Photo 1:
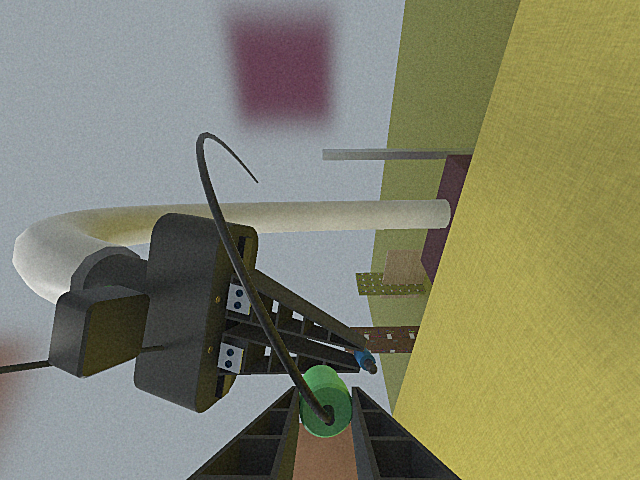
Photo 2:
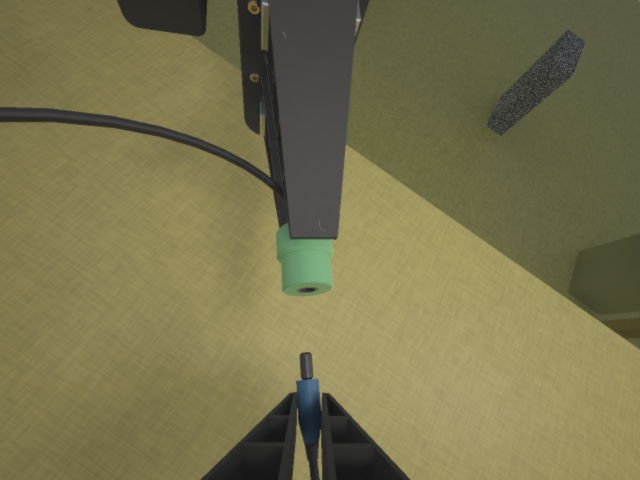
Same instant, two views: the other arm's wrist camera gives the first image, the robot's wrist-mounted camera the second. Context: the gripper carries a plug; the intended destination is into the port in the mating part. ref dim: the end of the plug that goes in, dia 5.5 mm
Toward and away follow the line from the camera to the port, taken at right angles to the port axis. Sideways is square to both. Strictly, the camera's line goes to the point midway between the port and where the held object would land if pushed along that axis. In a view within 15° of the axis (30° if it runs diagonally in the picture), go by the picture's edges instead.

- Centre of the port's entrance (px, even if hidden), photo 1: (320, 384)
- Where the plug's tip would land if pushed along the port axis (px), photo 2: (302, 308)
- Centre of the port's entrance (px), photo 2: (307, 290)
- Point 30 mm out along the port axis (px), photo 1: (314, 360)
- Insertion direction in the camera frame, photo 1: [0.12, 0.00, -0.99]
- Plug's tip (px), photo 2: (305, 352)
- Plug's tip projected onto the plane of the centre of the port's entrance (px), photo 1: (385, 386)
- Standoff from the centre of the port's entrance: 19.5 mm
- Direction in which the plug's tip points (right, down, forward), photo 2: [-0.09, -0.92, 0.38]
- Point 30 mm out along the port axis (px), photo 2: (314, 378)
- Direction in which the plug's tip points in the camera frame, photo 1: [0.12, 0.00, -0.99]
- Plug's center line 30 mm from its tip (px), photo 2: (310, 430)
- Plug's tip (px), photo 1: (373, 370)
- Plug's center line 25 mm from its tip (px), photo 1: (361, 354)
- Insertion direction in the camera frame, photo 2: [-0.09, -0.92, 0.38]
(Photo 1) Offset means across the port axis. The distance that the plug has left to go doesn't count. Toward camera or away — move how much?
16.4 mm toward the camera.
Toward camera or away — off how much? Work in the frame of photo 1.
16.4 mm away from the camera.
